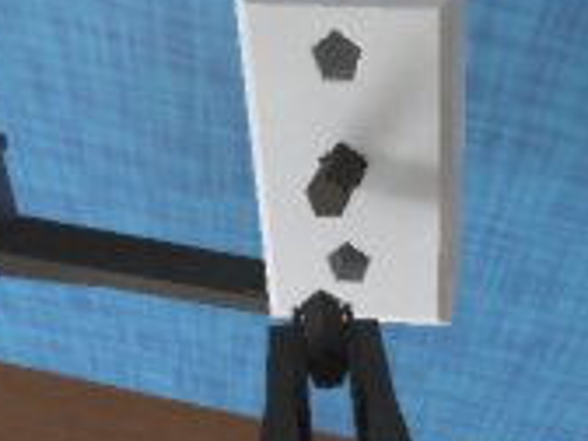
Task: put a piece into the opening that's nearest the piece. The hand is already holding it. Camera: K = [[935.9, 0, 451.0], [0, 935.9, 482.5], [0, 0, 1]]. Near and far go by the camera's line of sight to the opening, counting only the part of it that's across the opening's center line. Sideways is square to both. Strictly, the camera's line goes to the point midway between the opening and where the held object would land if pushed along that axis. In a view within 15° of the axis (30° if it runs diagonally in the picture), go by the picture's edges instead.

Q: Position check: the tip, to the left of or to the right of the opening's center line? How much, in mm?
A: left, 1.7 mm

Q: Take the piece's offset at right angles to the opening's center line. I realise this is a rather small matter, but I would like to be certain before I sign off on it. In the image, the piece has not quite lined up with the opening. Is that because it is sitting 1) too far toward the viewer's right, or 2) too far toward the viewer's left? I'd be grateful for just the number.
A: 2

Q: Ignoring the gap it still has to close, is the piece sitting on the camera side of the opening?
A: No

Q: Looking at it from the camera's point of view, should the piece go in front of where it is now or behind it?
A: front

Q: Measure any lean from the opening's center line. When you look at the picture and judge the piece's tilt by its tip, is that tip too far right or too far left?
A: The tip is too far left.

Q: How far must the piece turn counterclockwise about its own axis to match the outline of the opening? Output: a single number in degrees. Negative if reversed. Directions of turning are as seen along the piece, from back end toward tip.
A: -1

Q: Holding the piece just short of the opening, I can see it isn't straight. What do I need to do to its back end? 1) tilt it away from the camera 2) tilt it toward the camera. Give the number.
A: 1

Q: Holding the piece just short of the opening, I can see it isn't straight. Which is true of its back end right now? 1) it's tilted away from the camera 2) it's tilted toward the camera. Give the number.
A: 2

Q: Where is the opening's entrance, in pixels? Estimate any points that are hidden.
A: [349, 264]

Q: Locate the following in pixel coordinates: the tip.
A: [321, 306]

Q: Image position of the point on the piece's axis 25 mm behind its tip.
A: [327, 367]

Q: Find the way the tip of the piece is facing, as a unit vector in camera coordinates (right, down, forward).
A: [-0.15, -0.59, 0.79]

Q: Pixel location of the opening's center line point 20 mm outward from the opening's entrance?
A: [331, 305]

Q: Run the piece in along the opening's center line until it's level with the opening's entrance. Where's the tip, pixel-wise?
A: [335, 275]

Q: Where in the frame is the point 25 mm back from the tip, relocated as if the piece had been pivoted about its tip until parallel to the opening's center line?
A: [294, 367]
